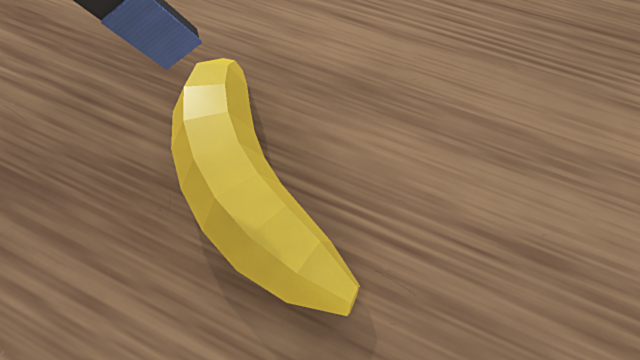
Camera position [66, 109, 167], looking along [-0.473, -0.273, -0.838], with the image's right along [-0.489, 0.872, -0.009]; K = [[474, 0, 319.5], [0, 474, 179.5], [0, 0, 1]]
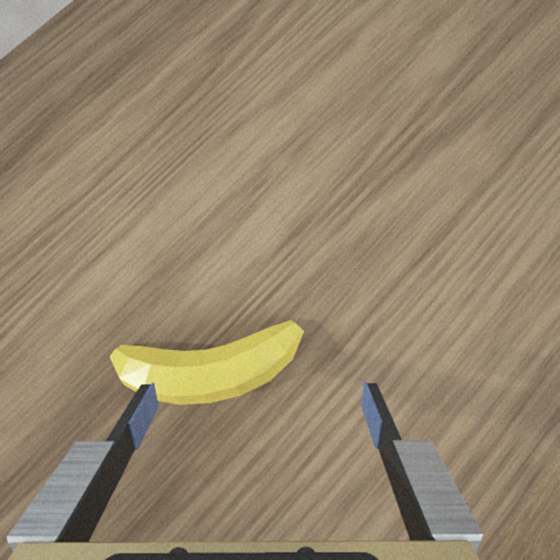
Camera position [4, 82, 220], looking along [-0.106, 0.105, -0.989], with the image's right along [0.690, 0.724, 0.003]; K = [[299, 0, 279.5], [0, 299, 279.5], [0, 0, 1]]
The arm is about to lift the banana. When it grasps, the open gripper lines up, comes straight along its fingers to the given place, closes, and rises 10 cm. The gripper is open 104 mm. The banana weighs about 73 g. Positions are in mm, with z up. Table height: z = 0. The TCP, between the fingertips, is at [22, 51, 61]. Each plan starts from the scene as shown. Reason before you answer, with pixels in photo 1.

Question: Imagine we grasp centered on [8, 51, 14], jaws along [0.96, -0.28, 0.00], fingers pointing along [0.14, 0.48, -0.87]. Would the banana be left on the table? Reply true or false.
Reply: Open fingertips: [139, 329] and [360, 146]
Their height above the table: 14 mm
Way in: clear.
The fingers overlap it by 22 mm from their tips.
Width at the pads: 33 mm
Once gripped, the pads press on it about 5° from head-on.
Weight: about 73 g
Center of mass: [237, 169]
The pads can hold that.
Answer: false

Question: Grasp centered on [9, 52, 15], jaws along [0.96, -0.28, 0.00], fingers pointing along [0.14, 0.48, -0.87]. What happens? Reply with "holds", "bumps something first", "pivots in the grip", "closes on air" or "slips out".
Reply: Open fingertips: [135, 333] and [359, 148]
Their height above the table: 15 mm
Way in: clear.
The fingers overlap it by 21 mm from their tips.
Width at the pads: 33 mm
Once gripped, the pads press on it about 5° from head-on.
Weight: about 73 g
Center of mass: [237, 169]
The pads can hold that.
Answer: holds

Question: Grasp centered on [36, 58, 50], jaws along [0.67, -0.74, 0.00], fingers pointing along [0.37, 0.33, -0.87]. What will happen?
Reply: Open fingertips: [7, 301] and [399, 219]
Their height above the table: 50 mm
Way in: clear.
Between the pads: nothing. They close 34 mm to the side of it.
Answer: The fingers miss it, and close on air.

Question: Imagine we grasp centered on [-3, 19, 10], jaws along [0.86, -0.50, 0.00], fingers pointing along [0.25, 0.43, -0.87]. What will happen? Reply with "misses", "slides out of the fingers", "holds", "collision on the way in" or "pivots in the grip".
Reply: Open fingertips: [81, 236] and [322, 124]
Their height above the table: 10 mm
Way in: clear.
The fingers overlap it by 27 mm from their tips.
Width at the pads: 36 mm
Once gripped, the pads press on it about 5° from head-on.
Weight: about 73 g
Center of mass: [237, 169]
The pads can hold that.
Answer: holds

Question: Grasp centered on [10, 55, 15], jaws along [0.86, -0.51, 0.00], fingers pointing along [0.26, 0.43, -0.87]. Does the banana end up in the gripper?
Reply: Open fingertips: [125, 309] and [388, 176]
Their height above the table: 15 mm
Way in: clear.
The fingers overlap it by 21 mm from their tips.
Width at the pads: 34 mm
Once gripped, the pads press on it about 10° from head-on.
Weight: about 73 g
Center of mass: [237, 169]
The pads can hold that.
Answer: Yes.

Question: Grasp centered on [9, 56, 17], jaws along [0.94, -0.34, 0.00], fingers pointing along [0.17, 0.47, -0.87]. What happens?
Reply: Open fingertips: [139, 331] and [375, 155]
Their height above the table: 17 mm
Way in: clear.
The fingers overlap it by 19 mm from their tips.
Width at the pads: 32 mm
Once gripped, the pads press on it head-on.
Weight: about 73 g
Center of mass: [237, 169]
The pads can hold that.
Answer: It's held firmly, and lifts cleanly.
